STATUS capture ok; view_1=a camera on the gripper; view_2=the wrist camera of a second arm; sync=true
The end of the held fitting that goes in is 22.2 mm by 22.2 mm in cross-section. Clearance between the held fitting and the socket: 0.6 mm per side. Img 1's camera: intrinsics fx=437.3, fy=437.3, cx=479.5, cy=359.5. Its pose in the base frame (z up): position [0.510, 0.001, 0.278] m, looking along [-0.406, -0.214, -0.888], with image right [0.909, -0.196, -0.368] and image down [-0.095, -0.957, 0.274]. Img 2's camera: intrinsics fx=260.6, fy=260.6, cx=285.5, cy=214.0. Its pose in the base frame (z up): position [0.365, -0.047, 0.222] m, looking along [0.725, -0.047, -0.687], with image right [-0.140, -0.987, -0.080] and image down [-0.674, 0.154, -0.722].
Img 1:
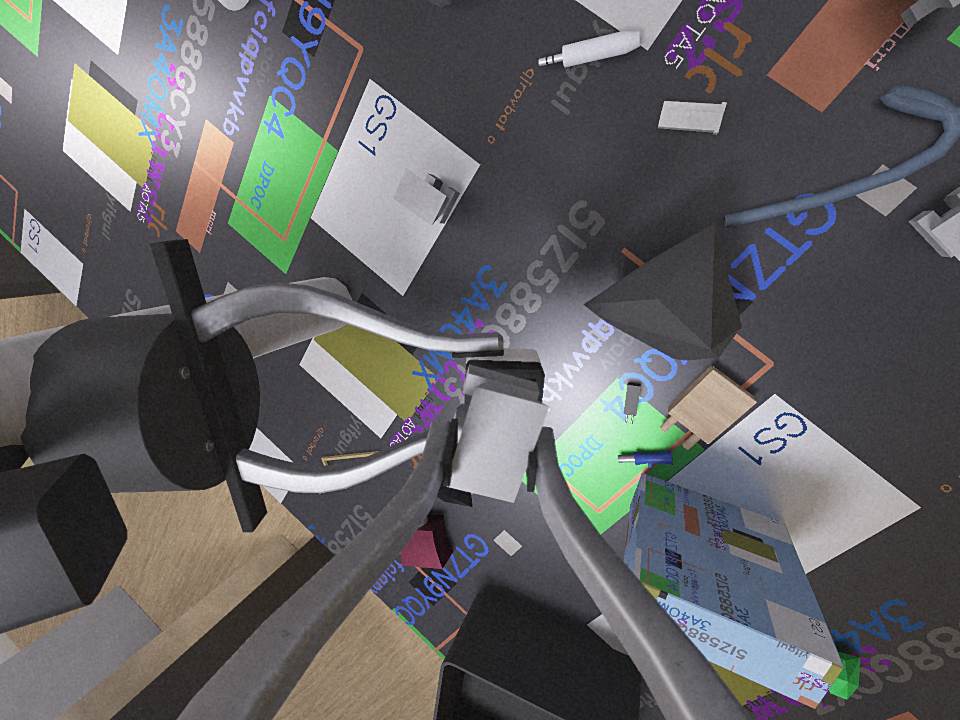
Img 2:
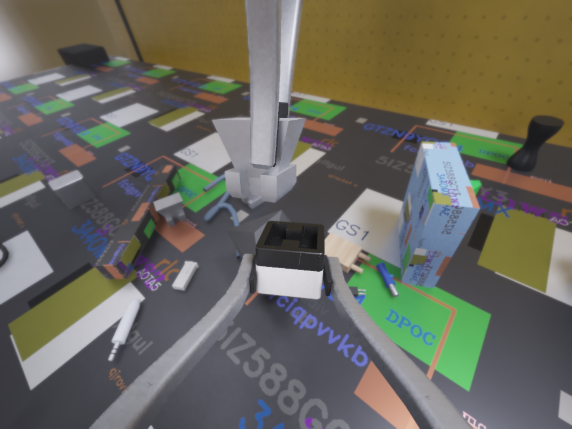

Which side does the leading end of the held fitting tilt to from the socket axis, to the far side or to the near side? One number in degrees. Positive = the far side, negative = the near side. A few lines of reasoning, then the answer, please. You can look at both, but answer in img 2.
If it were straight, the held fitting would be seen about 72° from end-on
It's seen about 72° from end-on
Its tail end leans 72 - 72 = 0°
Answer: 0

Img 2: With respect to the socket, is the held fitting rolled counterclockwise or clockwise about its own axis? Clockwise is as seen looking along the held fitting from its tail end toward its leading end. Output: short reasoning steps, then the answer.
Across its leading end, its midline runs from (244,190) to (284,195)
Matched to the socket, that would run from (242,192) to (285,193)
So it's rolled about 14° clockwise
Answer: Clockwise

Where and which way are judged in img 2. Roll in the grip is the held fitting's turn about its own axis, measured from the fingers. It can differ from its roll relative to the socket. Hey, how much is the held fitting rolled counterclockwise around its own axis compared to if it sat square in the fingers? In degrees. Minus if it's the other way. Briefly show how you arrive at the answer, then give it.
Across its leading end, its midline runs from (244,190) to (284,195)
Square in the fingers, that would run from (242,192) to (285,193)
So it's rolled about 14° clockwise
Answer: -14

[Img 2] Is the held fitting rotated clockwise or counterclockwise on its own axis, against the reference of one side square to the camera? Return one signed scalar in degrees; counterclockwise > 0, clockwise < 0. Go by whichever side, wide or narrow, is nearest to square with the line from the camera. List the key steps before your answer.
Across its leading end, its midline runs from (244,190) to (284,195)
Square to the camera, that would run from (241,193) to (285,192)
So it's rolled about 27° clockwise
Answer: -27

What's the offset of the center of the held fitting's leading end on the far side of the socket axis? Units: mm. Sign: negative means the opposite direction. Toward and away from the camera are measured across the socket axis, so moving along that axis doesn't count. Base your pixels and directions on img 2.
-3.1

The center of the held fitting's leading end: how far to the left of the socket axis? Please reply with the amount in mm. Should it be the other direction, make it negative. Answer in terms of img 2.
13.4

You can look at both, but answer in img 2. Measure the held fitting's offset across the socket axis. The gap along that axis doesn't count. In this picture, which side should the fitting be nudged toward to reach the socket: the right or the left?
It should be nudged toward the right.
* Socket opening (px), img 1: (503,405)
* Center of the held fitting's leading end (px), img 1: (493,400)
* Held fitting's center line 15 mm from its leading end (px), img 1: (494,421)
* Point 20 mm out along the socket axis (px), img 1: (506,431)
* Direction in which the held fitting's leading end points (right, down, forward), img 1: [0.01, -0.33, 0.94]
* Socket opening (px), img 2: (292,235)
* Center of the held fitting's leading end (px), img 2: (263,192)
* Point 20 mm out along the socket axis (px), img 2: (294,195)
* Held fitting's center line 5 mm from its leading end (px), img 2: (263,181)
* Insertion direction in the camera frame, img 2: [-0.02, 0.92, 0.38]
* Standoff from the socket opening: 21.8 mm
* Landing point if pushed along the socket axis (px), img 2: (264,237)
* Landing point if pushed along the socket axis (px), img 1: (491,374)

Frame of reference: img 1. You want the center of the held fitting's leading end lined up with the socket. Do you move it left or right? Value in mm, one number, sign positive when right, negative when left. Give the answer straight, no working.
3.5

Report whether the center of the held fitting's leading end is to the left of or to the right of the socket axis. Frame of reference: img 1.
Left

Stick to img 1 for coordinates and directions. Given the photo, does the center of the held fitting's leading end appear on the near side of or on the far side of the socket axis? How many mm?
13.3 mm to the near side

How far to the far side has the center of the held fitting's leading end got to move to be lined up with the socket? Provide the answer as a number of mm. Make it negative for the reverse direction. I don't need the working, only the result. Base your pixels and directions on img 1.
13.3
